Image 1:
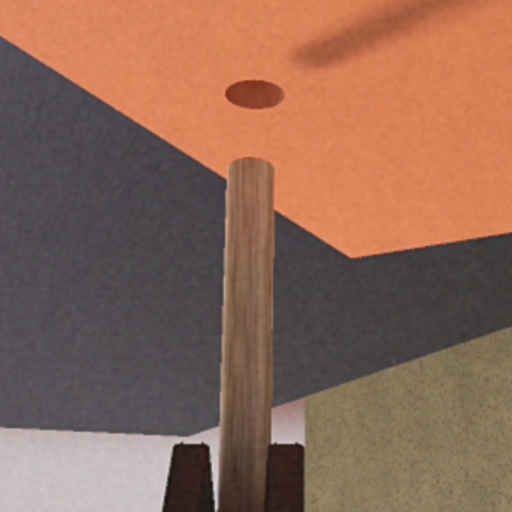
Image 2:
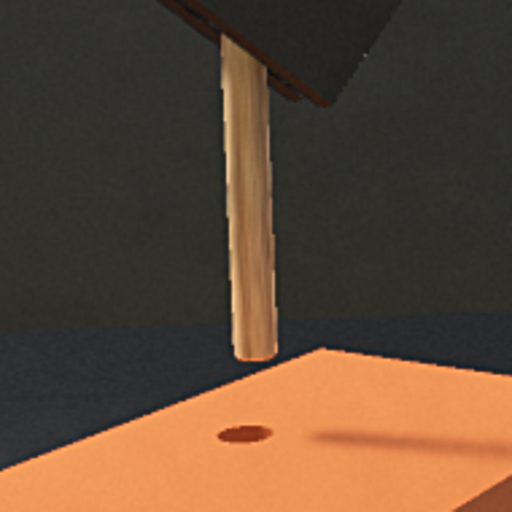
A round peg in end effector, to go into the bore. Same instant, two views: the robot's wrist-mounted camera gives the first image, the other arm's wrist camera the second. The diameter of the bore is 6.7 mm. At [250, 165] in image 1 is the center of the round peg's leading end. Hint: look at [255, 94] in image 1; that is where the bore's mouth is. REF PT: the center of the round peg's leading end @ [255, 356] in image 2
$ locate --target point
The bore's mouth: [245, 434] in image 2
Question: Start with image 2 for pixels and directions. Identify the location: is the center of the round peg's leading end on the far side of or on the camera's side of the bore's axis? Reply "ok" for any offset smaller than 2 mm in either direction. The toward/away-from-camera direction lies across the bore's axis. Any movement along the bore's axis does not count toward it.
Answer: ok
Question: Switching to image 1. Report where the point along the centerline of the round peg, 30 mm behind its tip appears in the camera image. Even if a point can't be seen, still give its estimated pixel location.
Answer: [245, 451]
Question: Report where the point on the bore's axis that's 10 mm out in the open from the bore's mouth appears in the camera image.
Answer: [253, 177]
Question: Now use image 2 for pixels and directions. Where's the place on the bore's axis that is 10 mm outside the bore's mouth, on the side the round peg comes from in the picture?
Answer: [242, 353]
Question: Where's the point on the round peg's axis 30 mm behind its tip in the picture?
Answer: [246, 107]
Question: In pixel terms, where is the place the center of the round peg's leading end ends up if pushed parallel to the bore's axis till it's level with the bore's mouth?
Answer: [258, 431]
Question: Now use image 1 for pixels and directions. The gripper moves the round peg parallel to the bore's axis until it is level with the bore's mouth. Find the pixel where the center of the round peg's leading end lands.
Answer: [252, 87]
